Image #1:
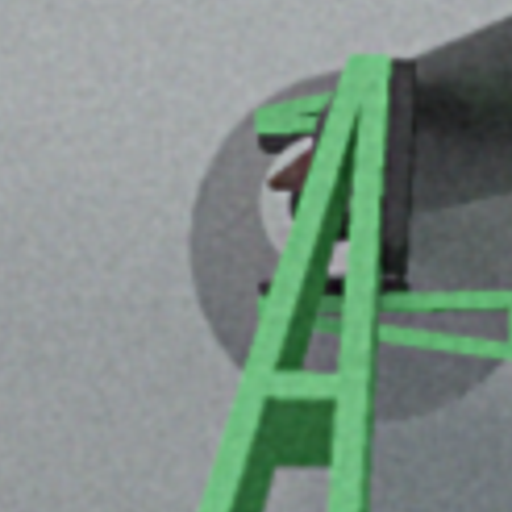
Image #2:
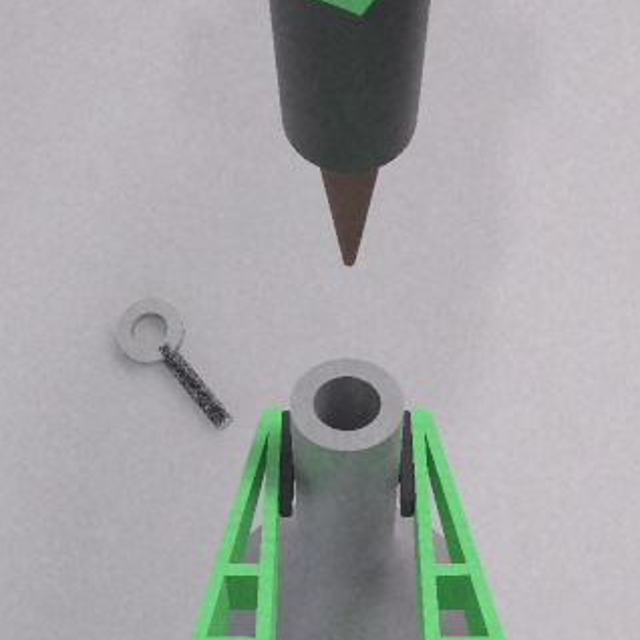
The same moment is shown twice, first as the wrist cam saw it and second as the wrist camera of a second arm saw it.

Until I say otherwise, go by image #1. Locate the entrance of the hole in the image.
(330, 203)
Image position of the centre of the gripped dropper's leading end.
(274, 183)
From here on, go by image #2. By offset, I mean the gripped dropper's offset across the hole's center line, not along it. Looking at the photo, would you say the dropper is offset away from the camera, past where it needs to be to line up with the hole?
Yes
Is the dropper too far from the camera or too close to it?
Too far from the camera, by 3.5 mm.
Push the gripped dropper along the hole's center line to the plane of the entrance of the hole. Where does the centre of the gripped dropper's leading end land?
(348, 380)
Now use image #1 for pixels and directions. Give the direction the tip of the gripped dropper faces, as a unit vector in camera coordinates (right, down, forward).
[-0.37, 0.18, 0.91]
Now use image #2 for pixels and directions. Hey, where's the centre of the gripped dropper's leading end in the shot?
(349, 260)
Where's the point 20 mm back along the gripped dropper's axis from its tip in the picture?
(349, 174)
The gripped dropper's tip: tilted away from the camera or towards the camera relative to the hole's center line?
Away
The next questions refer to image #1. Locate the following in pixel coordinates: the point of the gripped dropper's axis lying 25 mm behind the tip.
(358, 156)
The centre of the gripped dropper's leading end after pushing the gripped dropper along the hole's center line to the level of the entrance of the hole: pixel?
(295, 202)
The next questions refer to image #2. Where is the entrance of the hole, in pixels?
(347, 403)
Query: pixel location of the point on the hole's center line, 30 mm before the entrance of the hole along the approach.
(348, 222)
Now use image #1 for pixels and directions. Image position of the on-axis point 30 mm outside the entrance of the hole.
(304, 174)
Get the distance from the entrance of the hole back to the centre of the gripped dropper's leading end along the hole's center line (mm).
21.0 mm
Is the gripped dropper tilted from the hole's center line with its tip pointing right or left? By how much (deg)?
Left, 21 degrees
